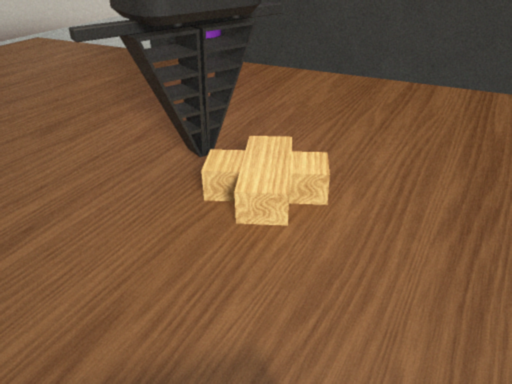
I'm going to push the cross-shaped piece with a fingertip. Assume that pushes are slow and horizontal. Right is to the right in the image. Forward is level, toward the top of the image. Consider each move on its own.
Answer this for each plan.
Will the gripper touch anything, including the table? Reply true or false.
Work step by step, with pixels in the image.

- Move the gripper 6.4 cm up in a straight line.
Path of the gripper's tip: (200, 151) to (190, 47)
Height above the table: 1.2 cm to 7.6 cm
Nothing is in the way.
Answer: false

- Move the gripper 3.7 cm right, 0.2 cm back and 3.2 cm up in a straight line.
Path of the gripper's tip: (200, 151) to (256, 102)
Height above the table: 1.2 cm to 4.4 cm
Nothing is in the way.
Answer: false

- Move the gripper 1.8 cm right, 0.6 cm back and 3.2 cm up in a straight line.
Path of the gripper's tip: (200, 151) to (225, 105)
Height above the table: 1.2 cm to 4.4 cm
Nothing is in the way.
Answer: false
